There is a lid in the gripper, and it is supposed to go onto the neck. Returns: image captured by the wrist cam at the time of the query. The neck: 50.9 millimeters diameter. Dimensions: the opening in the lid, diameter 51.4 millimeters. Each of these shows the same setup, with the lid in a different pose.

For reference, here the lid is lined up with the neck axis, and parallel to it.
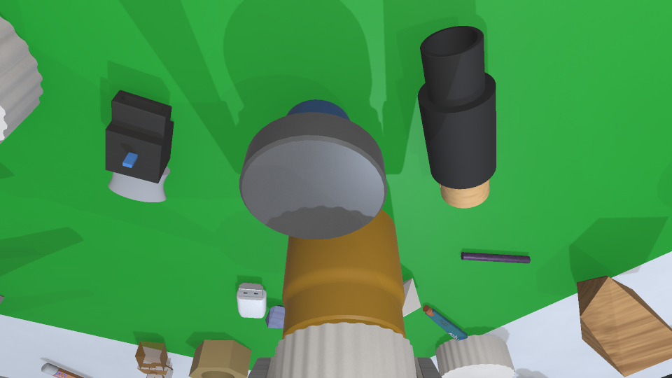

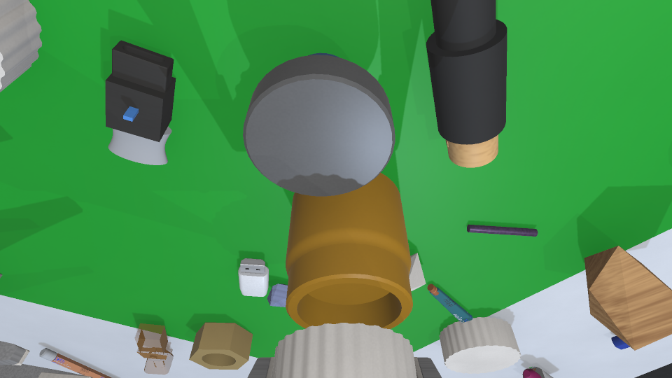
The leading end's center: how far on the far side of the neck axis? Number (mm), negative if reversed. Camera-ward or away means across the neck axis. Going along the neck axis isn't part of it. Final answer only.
13.6

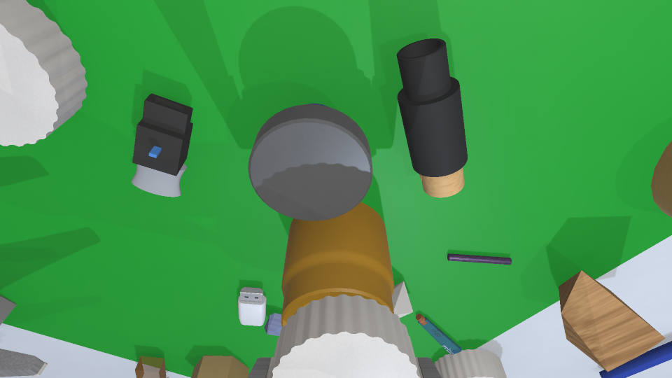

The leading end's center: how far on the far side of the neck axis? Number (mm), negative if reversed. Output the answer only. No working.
-3.8

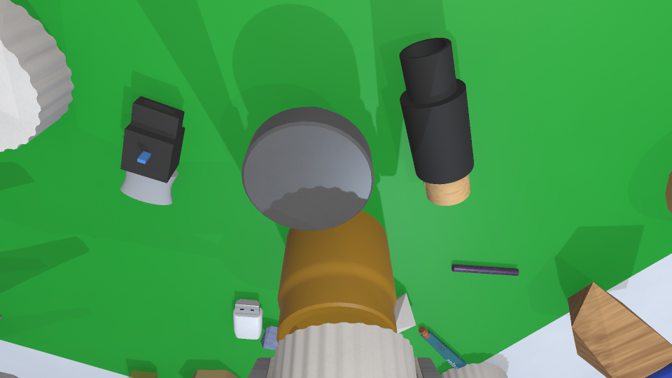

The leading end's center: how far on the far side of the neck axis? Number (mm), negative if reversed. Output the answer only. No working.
-1.4

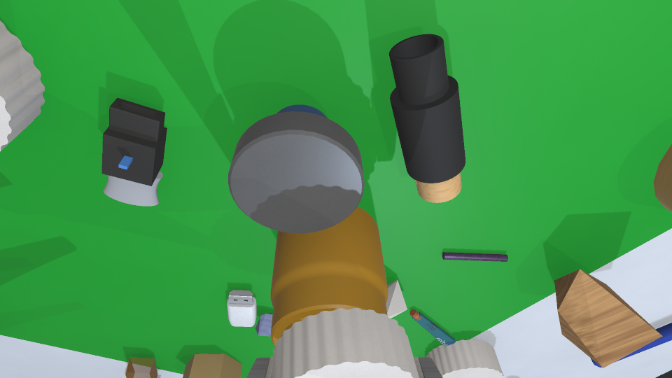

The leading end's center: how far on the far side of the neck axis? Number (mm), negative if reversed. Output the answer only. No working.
-3.1

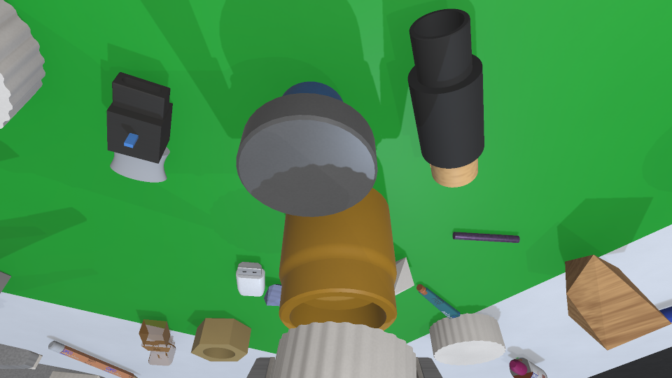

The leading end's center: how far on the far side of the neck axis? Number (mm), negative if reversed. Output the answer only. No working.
-0.1

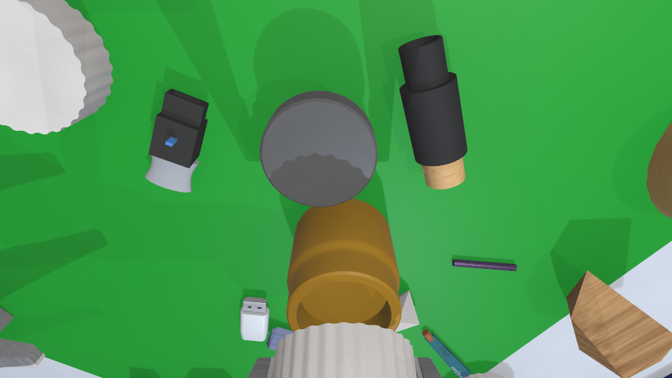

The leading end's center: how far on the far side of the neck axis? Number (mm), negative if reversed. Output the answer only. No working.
2.7
